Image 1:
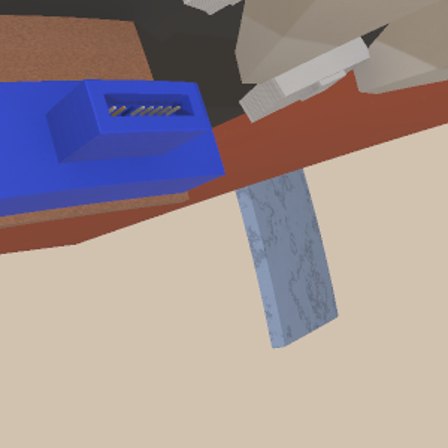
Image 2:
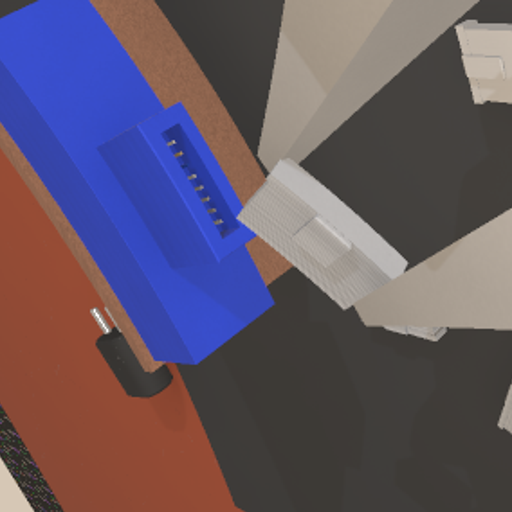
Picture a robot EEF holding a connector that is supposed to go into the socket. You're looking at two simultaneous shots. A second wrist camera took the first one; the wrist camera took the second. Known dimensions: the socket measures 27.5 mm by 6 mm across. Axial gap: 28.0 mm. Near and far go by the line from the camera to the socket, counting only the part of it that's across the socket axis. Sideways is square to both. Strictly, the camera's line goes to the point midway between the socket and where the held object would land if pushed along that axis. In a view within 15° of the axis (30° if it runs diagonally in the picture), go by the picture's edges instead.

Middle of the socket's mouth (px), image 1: [151, 104]
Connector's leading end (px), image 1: [286, 92]
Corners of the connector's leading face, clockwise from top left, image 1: [238, 102], [318, 65], [330, 85], [251, 123]
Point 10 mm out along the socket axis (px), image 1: [175, 88]
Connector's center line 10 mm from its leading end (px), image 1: [307, 75]
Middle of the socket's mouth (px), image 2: [201, 180]
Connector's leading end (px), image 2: [297, 254]
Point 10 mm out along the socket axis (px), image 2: [227, 172]
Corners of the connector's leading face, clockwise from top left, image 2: [248, 200], [354, 291], [343, 310], [235, 218]
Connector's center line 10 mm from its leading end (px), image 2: [322, 234]
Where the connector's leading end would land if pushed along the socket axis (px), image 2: [216, 263]
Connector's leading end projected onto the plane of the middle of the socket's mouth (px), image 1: [210, 132]
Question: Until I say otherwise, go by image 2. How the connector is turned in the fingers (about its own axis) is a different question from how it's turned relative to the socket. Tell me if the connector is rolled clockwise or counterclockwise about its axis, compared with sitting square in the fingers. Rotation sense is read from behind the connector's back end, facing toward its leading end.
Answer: Counterclockwise
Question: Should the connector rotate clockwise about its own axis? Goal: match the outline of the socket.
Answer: Yes
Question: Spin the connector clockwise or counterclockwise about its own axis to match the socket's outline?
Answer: Clockwise
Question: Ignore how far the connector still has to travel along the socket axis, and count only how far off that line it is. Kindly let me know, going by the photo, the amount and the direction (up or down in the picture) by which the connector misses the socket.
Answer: Down, 19.1 mm
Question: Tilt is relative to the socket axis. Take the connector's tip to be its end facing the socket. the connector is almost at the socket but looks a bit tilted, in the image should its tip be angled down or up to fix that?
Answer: its tip should be angled up.
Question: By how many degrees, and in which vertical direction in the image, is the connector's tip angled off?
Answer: 20° down
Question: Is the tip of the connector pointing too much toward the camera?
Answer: No
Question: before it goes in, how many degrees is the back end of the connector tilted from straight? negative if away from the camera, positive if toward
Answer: +6°
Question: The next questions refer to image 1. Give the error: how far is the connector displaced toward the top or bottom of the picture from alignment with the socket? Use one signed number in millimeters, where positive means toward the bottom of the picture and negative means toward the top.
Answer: +13.8 mm
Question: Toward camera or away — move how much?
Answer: 13.4 mm toward the camera.
